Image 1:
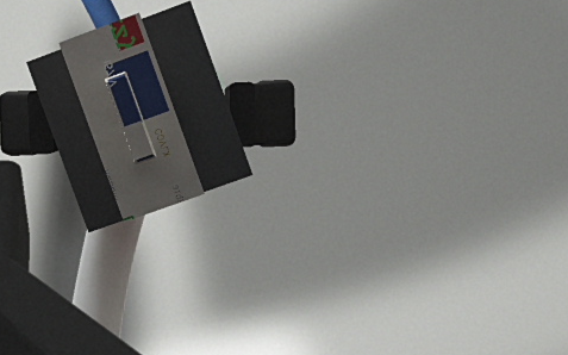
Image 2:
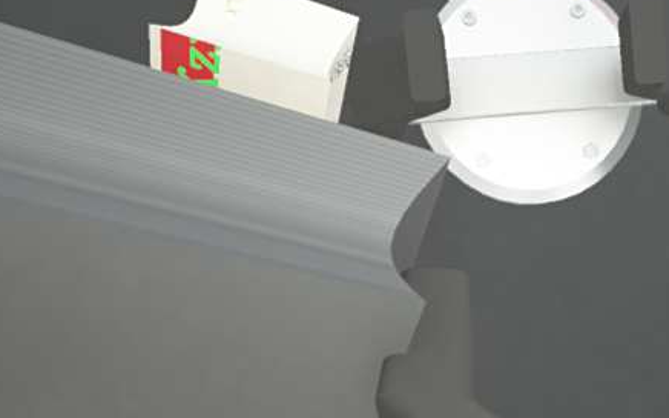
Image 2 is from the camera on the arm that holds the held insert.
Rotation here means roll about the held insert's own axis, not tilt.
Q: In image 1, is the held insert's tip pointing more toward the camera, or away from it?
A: Toward
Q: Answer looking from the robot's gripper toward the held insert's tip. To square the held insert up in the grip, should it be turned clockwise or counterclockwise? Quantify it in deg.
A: Counterclockwise, 18°
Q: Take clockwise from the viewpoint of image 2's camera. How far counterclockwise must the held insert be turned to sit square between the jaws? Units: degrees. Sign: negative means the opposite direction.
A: 18
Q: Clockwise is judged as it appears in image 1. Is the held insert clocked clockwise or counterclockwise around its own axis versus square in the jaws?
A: Counterclockwise
